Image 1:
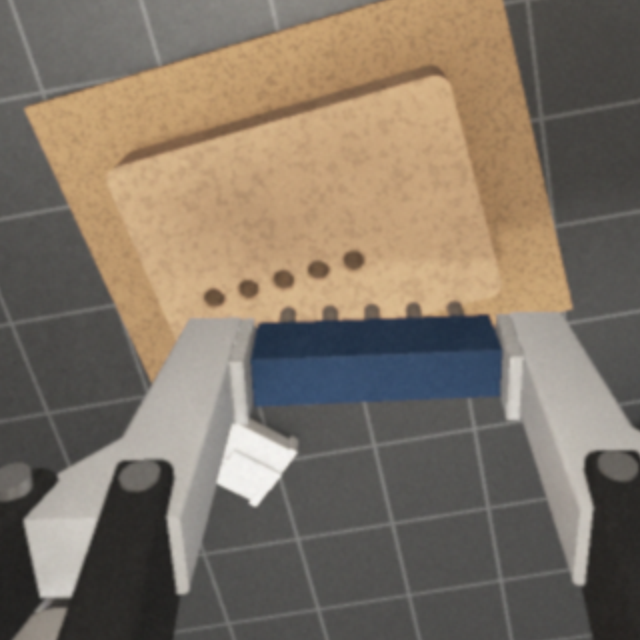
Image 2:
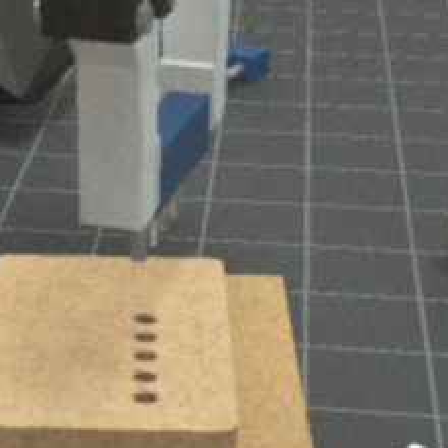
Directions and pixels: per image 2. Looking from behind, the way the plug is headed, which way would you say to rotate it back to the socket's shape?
Counterclockwise.

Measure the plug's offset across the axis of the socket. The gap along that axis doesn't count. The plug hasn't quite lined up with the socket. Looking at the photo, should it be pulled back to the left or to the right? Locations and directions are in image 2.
It should be pulled back to the left.

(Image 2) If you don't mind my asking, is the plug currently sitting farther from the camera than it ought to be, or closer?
farther

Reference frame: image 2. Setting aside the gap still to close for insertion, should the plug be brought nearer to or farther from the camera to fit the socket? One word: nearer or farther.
nearer

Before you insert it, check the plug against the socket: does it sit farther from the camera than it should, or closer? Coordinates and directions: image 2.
Farther

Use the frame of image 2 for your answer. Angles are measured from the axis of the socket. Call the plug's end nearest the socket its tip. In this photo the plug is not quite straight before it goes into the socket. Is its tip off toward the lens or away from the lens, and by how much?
Toward the lens, 2.2°

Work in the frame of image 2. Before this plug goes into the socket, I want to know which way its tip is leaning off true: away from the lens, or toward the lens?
Toward the lens

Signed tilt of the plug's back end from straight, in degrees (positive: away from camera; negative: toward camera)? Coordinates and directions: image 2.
+2.2°
